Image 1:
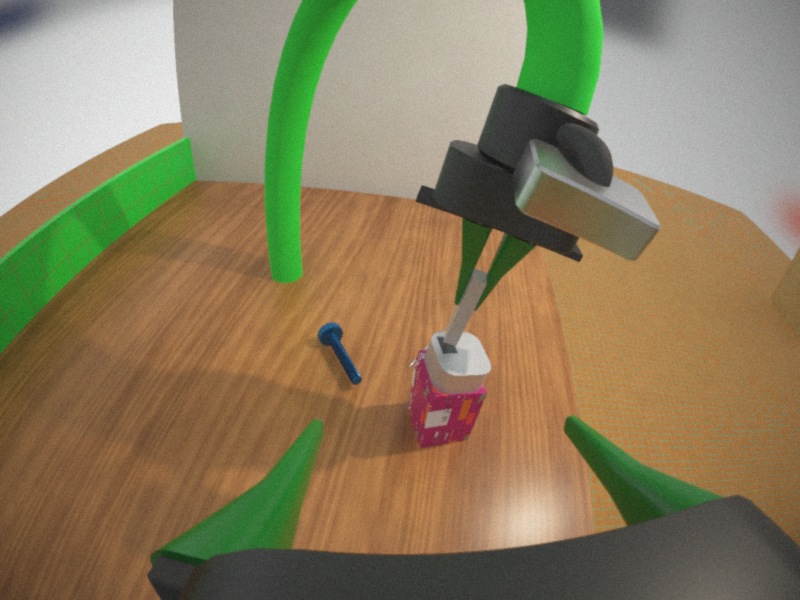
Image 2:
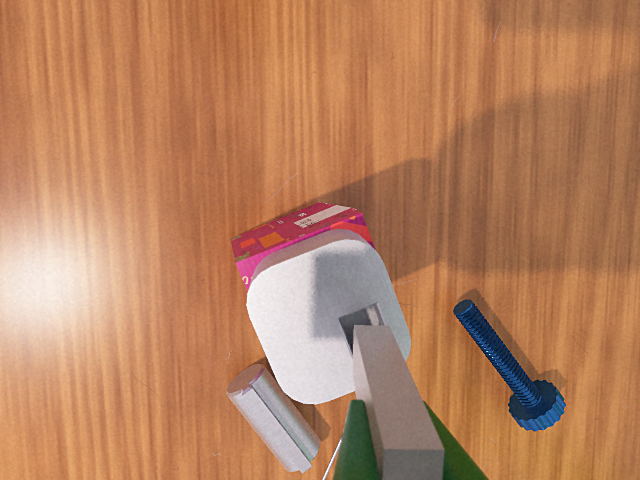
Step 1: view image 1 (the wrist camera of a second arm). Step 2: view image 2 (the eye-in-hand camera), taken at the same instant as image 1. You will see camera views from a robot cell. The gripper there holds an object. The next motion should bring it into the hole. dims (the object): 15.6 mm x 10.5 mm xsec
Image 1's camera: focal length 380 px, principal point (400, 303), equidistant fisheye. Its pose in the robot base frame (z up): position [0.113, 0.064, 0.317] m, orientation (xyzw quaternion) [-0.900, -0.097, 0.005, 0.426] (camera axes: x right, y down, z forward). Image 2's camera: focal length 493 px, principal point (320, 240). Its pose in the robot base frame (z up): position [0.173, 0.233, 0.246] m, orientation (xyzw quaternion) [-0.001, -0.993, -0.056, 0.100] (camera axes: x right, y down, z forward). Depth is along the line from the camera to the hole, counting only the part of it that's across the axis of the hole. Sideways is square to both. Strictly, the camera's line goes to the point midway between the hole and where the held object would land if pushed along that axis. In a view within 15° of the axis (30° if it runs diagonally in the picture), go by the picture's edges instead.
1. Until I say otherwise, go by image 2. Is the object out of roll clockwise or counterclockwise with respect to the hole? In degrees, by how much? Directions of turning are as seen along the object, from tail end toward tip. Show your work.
Across its tip, its midline runs from (353, 350) to (388, 350)
Matched to the hole, that would run from (354, 356) to (387, 344)
So it's rolled about 22° clockwise
Answer: clockwise, 22°
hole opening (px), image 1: (447, 345)
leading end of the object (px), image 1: (450, 337)
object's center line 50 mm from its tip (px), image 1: (474, 287)
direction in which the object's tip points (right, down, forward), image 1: [-0.26, 0.77, 0.59]
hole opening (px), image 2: (367, 337)
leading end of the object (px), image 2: (370, 350)
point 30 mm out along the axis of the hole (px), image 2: (387, 380)
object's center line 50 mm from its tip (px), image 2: (401, 452)
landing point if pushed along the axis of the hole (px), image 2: (366, 341)
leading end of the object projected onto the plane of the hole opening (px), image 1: (447, 344)

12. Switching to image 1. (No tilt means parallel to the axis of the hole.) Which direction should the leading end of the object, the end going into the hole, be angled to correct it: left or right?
right
